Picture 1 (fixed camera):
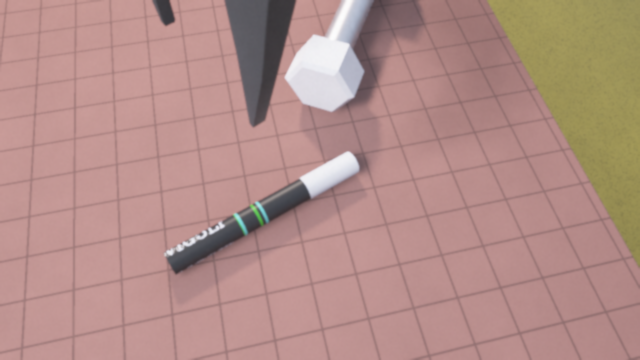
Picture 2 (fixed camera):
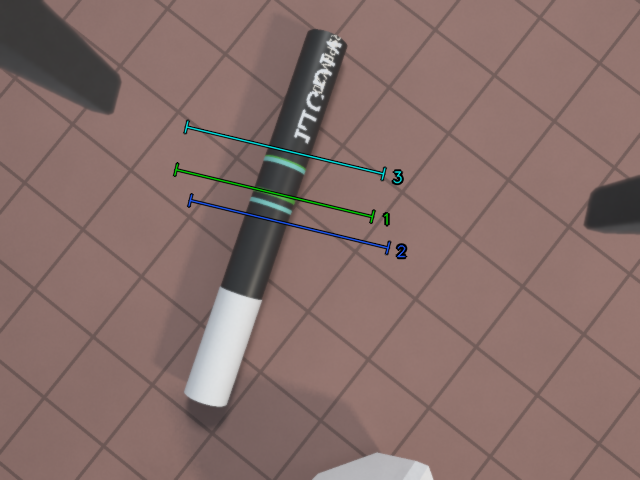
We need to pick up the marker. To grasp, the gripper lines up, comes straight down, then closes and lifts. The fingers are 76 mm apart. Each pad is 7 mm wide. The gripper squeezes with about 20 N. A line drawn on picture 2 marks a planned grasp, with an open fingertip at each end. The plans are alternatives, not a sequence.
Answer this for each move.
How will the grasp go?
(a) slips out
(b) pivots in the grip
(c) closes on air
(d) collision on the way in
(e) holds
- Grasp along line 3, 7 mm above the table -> e
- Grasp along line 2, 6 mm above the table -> e
